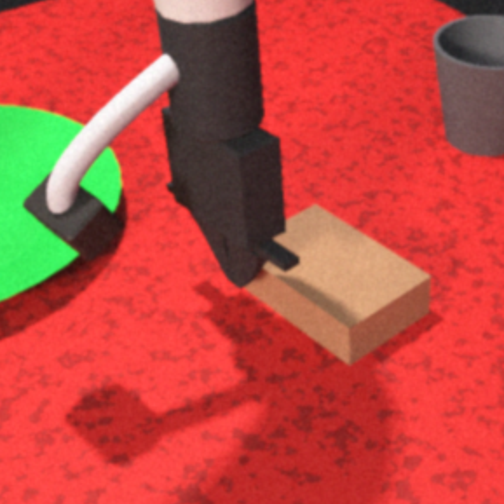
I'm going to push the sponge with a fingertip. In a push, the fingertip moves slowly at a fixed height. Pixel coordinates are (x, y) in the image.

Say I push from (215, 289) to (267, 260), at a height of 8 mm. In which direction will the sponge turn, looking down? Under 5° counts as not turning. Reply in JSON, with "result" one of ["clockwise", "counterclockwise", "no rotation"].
{"result": "clockwise"}
